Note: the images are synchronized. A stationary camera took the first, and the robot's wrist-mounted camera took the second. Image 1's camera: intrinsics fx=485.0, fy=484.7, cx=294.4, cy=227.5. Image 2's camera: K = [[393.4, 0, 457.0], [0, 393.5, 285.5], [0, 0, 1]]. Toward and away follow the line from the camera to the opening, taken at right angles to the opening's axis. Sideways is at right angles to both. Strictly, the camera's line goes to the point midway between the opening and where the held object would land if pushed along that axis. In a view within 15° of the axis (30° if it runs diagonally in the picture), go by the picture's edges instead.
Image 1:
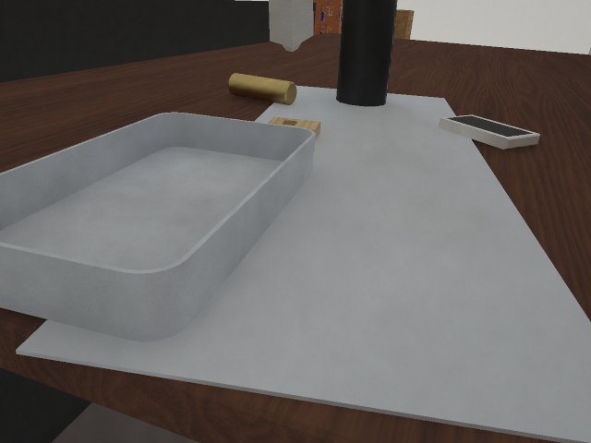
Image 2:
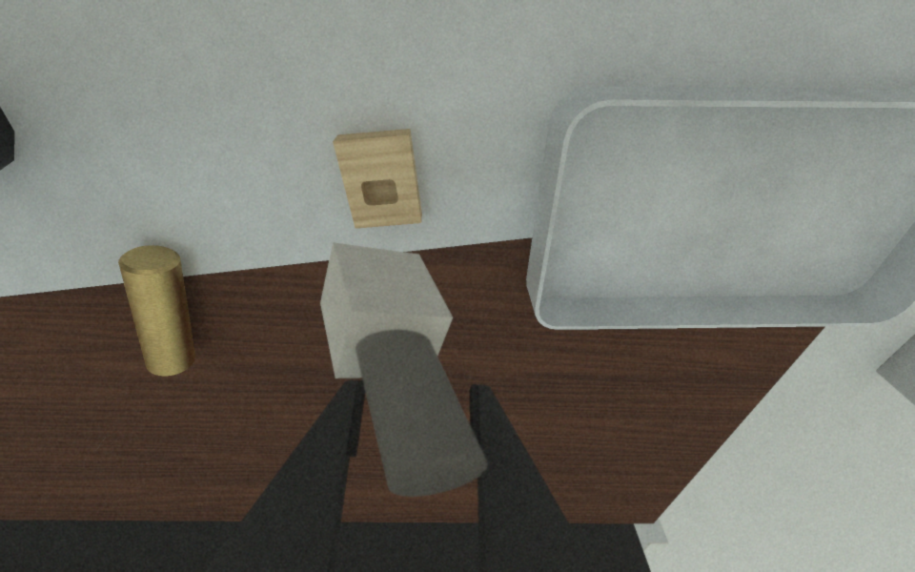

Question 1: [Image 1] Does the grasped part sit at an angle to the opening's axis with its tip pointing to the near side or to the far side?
Far side
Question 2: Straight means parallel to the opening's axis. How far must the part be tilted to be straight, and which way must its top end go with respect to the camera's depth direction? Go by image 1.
19 degrees, top end away from the camera
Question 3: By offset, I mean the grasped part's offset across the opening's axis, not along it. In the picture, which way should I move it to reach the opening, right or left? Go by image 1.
right
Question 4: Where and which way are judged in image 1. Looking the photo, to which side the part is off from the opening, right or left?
Left
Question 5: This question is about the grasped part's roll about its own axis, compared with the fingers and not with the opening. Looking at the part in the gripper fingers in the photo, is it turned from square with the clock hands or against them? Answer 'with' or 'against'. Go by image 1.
with
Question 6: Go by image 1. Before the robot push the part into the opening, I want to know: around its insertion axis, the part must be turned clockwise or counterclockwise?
Counterclockwise
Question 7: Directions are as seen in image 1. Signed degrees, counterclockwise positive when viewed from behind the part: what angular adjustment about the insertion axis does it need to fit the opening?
+25
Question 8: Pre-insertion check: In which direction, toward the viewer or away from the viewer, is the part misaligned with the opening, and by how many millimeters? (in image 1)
Toward the viewer, 2.7 mm
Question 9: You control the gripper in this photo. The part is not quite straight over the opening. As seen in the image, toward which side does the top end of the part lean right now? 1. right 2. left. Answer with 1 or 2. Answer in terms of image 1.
2
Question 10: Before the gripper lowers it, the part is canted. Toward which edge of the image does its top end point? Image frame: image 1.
Left
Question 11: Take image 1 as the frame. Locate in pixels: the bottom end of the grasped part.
[291, 49]
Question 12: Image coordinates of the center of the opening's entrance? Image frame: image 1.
[289, 122]
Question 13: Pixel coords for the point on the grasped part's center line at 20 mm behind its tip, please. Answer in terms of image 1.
[291, 27]
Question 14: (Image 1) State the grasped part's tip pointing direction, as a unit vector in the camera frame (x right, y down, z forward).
[0.01, 0.71, 0.70]
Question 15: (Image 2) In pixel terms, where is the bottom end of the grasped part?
[365, 264]
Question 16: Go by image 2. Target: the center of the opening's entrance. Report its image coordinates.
[379, 192]
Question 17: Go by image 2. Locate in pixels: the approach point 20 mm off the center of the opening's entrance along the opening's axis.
[374, 208]
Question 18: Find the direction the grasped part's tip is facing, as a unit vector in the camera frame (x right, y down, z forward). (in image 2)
[-0.36, -0.54, 0.76]
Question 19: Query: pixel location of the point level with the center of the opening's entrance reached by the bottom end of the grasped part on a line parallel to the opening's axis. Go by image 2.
[385, 193]
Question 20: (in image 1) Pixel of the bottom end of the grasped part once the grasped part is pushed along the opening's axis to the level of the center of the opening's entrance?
[288, 123]
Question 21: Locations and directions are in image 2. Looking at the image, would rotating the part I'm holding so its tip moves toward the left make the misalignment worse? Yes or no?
Yes
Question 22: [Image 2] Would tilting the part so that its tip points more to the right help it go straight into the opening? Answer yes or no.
yes
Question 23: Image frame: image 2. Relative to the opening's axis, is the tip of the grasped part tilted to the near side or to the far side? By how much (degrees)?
8° to the far side
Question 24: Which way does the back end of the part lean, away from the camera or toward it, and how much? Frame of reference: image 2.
Toward the camera, 8 degrees.
